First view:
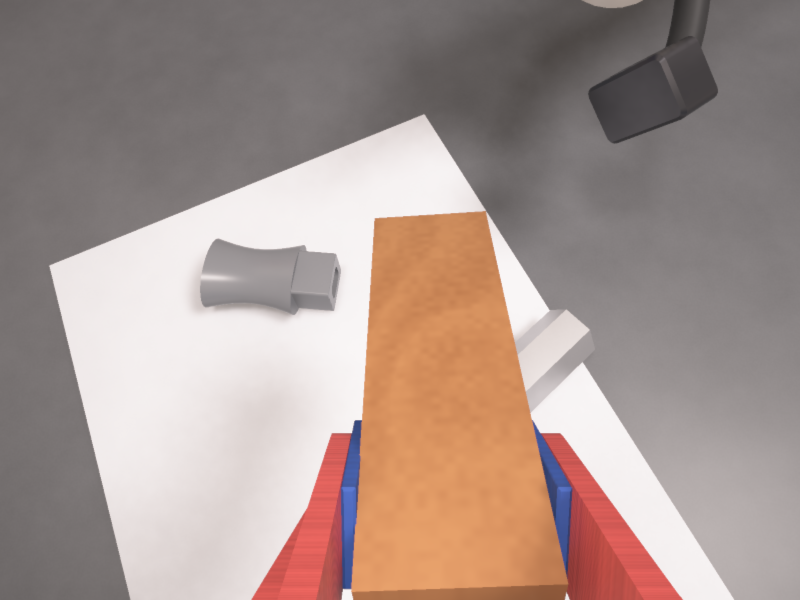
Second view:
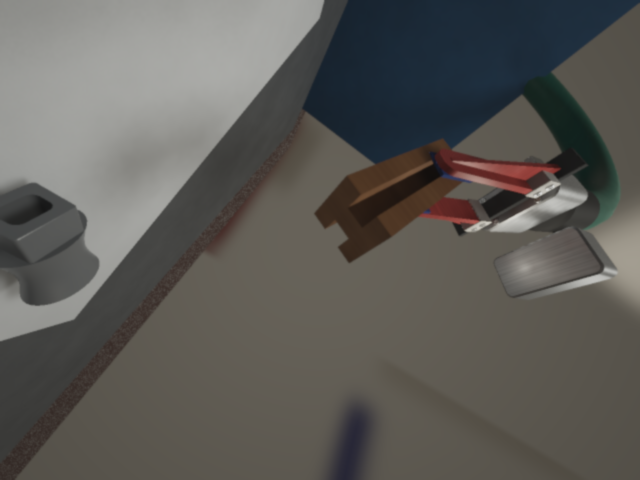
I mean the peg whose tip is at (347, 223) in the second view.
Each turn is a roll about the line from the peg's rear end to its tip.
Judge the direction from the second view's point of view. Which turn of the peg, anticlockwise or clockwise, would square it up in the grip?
anticlockwise
